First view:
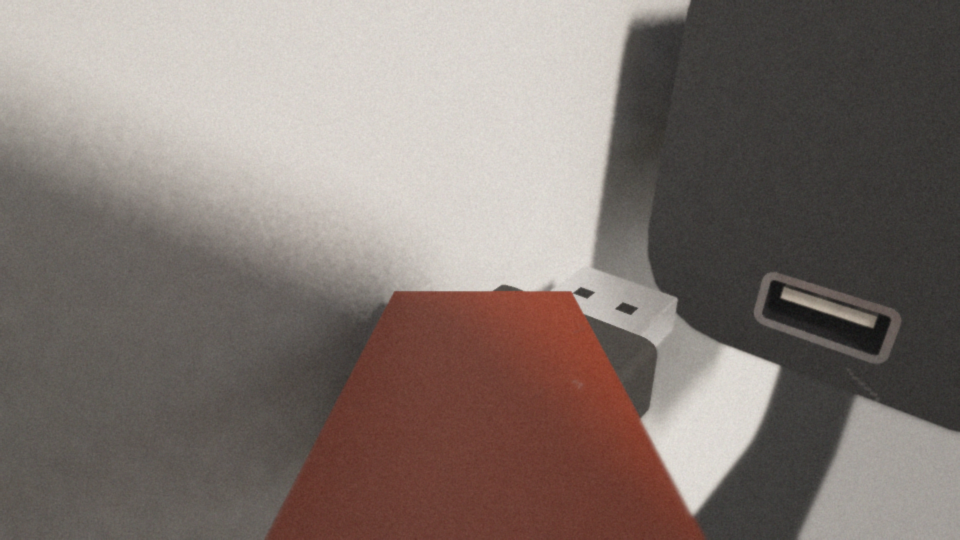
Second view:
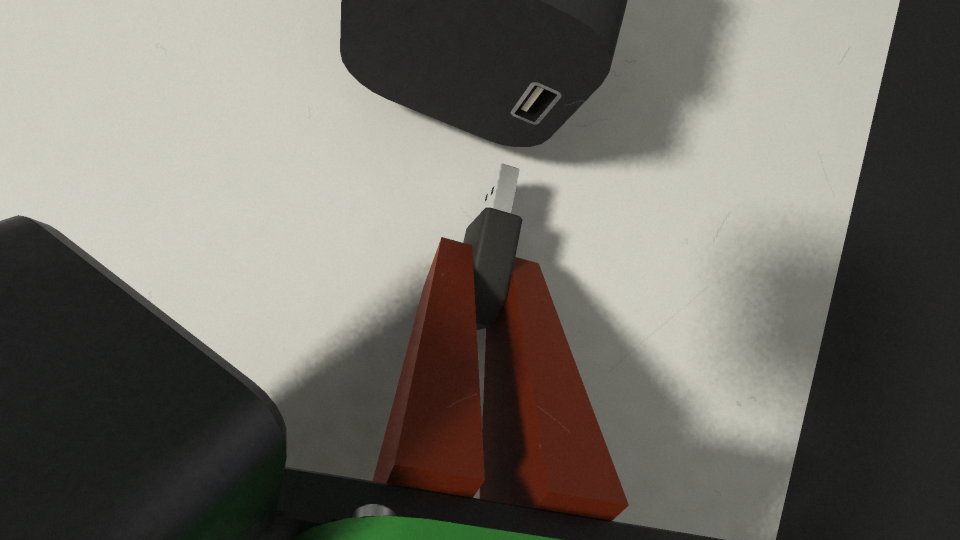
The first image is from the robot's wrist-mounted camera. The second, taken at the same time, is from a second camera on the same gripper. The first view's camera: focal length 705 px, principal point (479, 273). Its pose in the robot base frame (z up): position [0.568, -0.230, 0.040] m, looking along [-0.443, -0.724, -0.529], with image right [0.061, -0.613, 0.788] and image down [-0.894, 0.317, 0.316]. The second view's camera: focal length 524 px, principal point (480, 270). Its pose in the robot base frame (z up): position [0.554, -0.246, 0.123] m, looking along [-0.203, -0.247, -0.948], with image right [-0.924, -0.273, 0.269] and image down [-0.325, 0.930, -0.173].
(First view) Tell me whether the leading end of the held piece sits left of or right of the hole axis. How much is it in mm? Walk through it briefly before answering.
Leading end at (627, 296), hole at (823, 316)
Gap along the axis ≈ 8.0 mm
Pushed straight in, it lands at (657, 274)
Its miss has a component of 170.4 px left
Scale that way ≈ 8.83 px/mm
Offset = 170.4 / 8.83 = 19.3 mm
=> Left, 19.3 mm
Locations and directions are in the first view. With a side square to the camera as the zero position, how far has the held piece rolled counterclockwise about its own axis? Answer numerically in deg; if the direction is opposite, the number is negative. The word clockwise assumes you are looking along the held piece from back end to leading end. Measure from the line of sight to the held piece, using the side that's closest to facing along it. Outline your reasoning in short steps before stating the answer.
Across its leading end, its midline runs from (582, 280) to (676, 314)
Square to the camera, that would run from (593, 258) to (663, 336)
So it's rolled about 35° counterclockwise
=> 35
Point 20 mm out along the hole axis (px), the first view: (764, 398)
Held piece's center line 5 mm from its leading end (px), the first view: (606, 315)
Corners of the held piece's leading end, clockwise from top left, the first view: (584, 264), (678, 296), (673, 331), (581, 296)
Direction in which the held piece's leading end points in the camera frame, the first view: [0.62, -0.39, 0.68]
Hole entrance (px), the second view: (534, 104)
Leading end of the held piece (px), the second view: (503, 174)
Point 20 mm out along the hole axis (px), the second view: (509, 192)
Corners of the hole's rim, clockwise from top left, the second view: (535, 84), (557, 94), (534, 122), (514, 113)
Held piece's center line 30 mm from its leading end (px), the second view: (477, 297)
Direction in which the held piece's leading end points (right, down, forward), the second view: [0.20, -0.95, 0.22]
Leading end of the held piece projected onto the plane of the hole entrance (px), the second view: (511, 145)
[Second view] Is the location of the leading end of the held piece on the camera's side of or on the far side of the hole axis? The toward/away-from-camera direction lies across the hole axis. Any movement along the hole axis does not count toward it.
Far side
